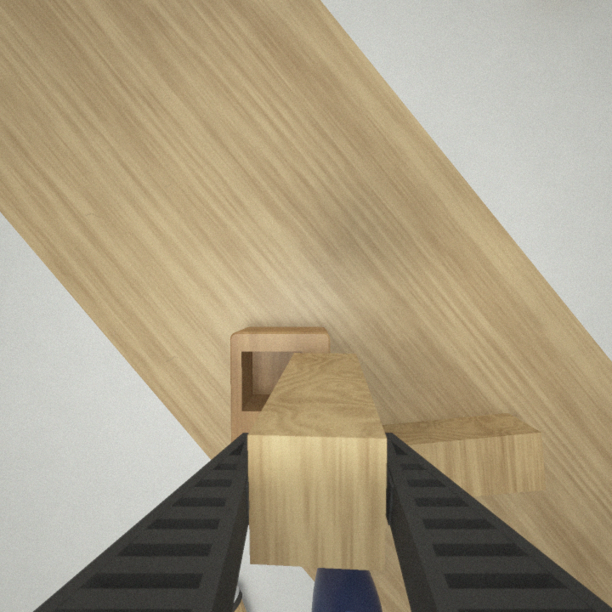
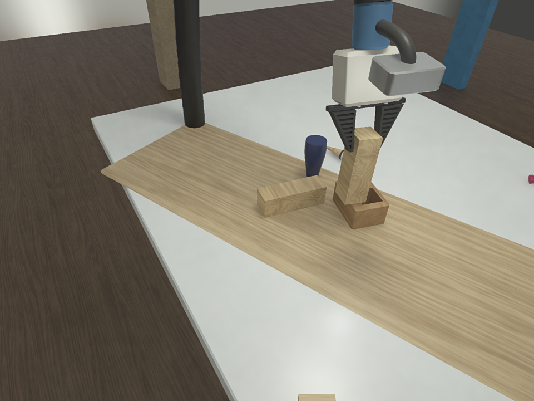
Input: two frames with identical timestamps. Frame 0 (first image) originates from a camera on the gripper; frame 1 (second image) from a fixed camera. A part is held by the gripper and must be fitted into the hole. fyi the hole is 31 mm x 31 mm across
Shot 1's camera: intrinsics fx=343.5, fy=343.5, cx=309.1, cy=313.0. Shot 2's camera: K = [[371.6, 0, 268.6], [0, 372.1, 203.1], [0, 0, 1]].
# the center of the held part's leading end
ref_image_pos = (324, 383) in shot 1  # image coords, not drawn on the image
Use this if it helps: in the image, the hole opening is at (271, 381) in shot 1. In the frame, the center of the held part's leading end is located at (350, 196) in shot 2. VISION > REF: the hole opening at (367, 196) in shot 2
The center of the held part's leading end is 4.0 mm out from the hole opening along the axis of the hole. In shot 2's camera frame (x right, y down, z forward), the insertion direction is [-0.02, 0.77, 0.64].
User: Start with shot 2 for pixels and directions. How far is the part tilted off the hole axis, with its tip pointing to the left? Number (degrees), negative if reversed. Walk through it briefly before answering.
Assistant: Tip at (350, 196)
50 mm back along its center line: (357, 165)
If it were straight, that would be at (356, 166)
The difference has a component of 0.9 px to the right
At about 0.8 px/mm, that's 0.9 / 0.8 = 1.1 mm
Its back end leans asin(1.1 / 50) = 1° that way, so its tip points to the left
So: 1

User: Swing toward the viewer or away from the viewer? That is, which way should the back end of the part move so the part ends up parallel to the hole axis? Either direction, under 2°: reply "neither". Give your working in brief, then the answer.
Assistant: If it were straight, the part would be seen about 52° from end-on
It's seen about 56° from end-on
Its back end leans 56 - 52 = 4° away from the viewer, so its tip points toward the viewer
So: Toward

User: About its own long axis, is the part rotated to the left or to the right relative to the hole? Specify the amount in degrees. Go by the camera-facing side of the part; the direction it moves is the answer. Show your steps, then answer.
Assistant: Across its tip, its midline runs from (339, 198) to (360, 195)
Matched to the hole, that would run from (339, 198) to (360, 195)
So it's rolled about 0°
So: 0°

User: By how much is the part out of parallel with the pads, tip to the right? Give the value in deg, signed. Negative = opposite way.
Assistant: -4

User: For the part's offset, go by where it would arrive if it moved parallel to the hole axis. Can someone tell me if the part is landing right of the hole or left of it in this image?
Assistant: It's landing left of it.

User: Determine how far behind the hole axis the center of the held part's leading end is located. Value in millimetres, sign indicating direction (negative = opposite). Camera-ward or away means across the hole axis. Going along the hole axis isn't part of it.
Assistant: -15.0

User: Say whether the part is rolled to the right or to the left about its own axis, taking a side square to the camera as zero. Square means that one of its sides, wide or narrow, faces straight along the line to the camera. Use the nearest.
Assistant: Right

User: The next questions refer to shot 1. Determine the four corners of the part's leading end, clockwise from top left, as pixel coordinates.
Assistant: (294, 352), (356, 353), (355, 414), (294, 412)

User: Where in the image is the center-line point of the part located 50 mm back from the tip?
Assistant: (322, 423)

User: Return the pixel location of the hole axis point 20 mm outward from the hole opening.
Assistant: (266, 392)

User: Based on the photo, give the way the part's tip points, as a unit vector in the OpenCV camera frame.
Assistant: [0.06, -0.08, 0.99]

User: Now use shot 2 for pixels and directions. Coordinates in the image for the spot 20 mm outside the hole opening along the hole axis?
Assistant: (370, 184)

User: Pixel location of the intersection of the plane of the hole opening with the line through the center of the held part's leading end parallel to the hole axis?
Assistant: (349, 199)

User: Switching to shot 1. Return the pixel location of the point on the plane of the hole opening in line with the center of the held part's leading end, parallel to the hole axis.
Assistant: (324, 381)

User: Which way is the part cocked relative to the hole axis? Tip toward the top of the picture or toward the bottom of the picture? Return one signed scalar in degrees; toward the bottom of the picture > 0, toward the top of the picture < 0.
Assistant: -2

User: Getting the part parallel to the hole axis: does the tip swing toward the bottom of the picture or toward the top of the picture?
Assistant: Down
